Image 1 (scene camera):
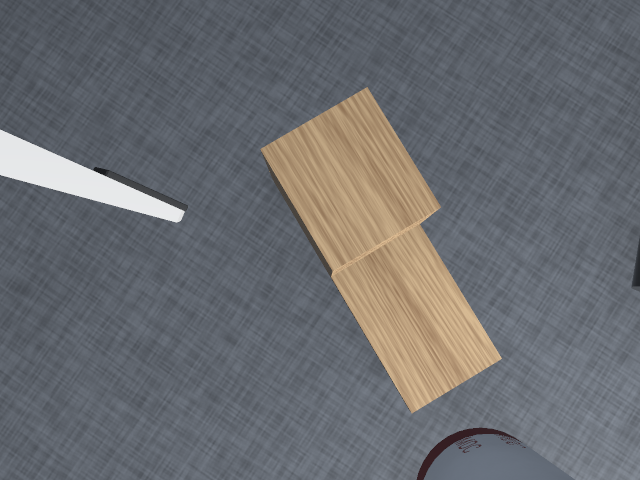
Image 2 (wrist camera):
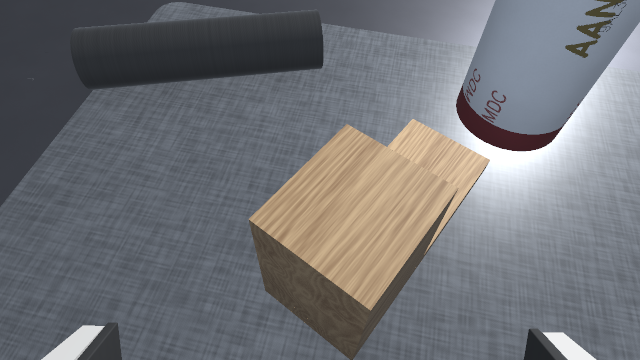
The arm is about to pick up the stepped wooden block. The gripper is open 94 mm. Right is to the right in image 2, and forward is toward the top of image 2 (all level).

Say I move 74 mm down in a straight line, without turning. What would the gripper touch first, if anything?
Nothing
